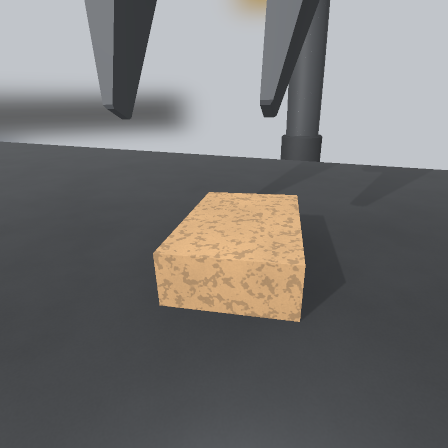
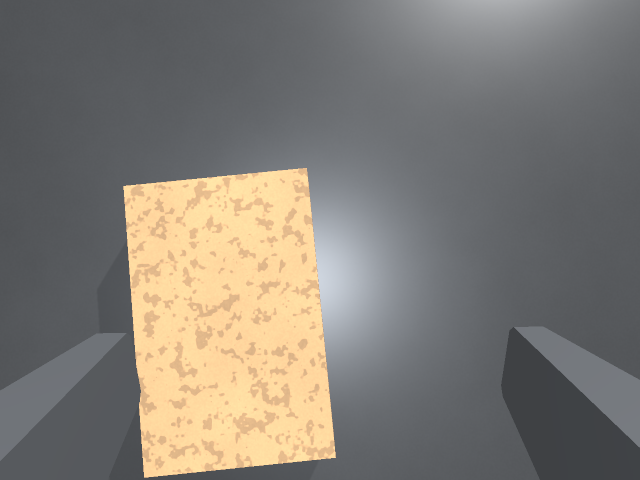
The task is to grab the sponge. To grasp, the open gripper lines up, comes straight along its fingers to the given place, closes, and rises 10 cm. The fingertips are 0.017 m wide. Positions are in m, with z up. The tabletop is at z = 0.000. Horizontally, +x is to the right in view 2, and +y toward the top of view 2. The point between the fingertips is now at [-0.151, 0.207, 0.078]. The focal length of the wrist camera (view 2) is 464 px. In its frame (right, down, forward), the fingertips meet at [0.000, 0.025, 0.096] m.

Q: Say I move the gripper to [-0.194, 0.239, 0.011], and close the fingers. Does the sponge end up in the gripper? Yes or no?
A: No

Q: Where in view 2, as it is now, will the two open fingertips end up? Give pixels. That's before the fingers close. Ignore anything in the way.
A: [90, 235] and [305, 232]

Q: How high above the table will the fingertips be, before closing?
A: 0.011 m
